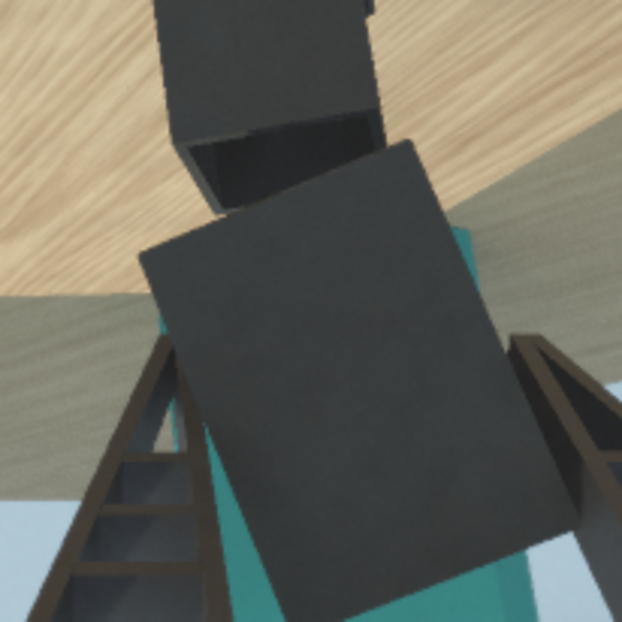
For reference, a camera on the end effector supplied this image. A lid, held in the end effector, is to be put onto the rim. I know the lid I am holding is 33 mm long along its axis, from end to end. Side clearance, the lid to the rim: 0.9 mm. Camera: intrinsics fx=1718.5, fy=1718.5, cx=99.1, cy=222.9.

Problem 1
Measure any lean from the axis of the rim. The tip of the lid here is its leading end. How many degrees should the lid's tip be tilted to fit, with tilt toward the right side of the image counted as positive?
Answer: 14.3°

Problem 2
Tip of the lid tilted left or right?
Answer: Left
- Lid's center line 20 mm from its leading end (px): [372, 423]
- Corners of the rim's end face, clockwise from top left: [171, 144], [379, 107], [394, 185], [214, 216]
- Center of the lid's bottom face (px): [285, 217]

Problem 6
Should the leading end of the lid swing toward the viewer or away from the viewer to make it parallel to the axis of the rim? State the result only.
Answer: Away

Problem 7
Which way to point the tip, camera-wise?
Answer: Away from the camera.
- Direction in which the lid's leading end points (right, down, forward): [-0.37, -0.91, 0.17]
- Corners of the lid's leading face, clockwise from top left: [135, 253], [410, 136], [410, 188], [184, 283]

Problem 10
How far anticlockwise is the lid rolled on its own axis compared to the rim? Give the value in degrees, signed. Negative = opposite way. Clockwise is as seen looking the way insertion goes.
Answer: -0.3
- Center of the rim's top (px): [290, 166]
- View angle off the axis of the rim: 73.1°

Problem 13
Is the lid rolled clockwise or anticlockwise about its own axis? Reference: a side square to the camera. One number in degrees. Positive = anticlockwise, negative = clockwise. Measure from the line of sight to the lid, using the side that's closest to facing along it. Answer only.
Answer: 1.1
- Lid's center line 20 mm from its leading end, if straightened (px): [317, 436]
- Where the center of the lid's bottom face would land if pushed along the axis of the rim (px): [273, 143]

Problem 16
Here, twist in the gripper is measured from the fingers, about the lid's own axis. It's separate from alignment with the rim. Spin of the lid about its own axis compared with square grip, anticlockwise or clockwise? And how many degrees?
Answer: 11.6° anticlockwise

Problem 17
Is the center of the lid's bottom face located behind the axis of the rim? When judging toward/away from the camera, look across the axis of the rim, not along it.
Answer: No
